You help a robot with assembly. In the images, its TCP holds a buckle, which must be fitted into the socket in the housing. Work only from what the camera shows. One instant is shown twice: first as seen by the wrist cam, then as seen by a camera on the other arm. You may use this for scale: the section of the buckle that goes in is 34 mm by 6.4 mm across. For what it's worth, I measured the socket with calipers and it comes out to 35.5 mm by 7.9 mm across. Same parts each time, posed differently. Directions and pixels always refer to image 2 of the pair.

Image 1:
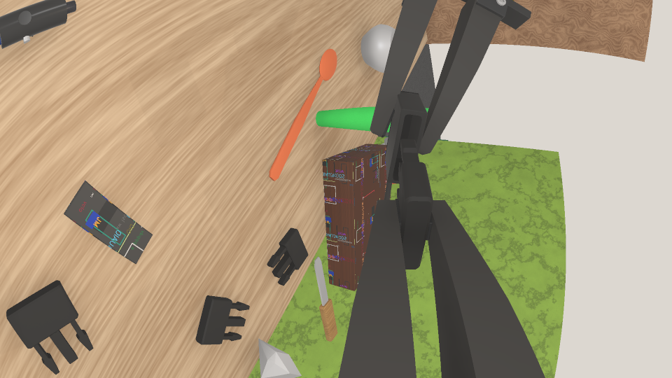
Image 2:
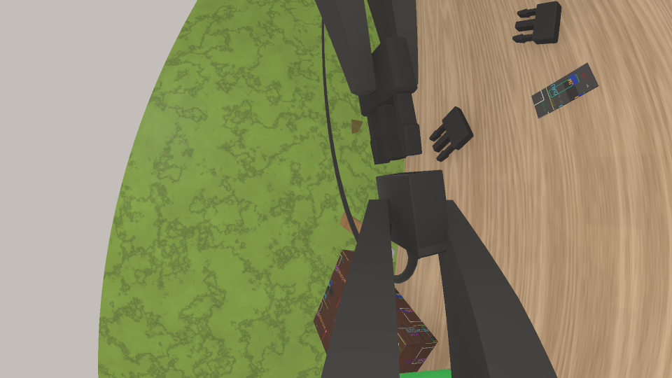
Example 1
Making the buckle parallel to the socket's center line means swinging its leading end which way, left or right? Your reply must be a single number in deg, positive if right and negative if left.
0
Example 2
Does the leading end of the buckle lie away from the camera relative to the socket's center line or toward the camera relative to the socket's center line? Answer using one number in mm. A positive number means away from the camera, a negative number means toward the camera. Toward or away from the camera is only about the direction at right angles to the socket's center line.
6.0
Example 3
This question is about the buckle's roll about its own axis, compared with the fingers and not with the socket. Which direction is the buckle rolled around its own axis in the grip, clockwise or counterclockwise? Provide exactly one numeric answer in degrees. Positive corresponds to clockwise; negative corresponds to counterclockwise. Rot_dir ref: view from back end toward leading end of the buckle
0

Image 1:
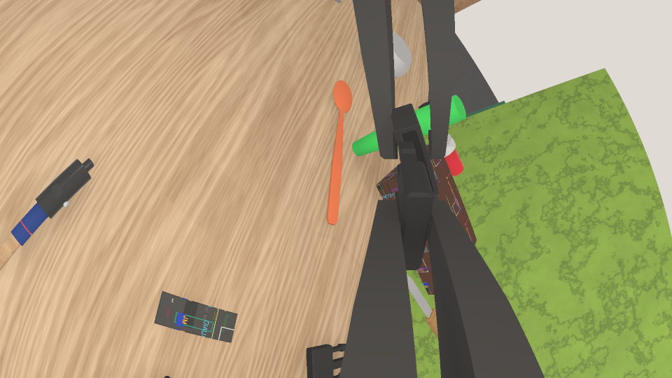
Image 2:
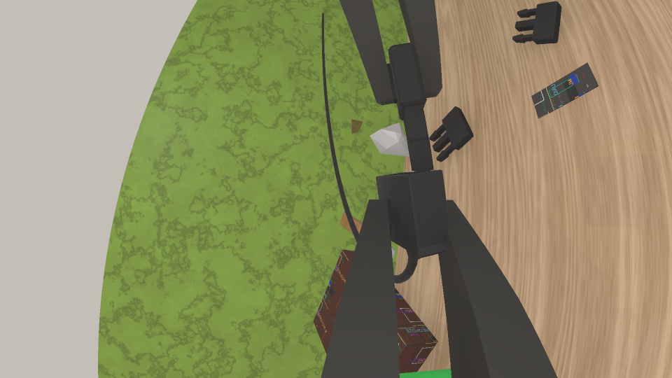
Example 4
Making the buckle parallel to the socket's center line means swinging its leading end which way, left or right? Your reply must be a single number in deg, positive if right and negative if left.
0
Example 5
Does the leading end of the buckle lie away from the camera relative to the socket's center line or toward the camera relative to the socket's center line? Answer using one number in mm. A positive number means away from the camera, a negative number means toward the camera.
3.2
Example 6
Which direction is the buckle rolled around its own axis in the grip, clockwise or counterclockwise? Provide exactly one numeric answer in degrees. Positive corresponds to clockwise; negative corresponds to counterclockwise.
0
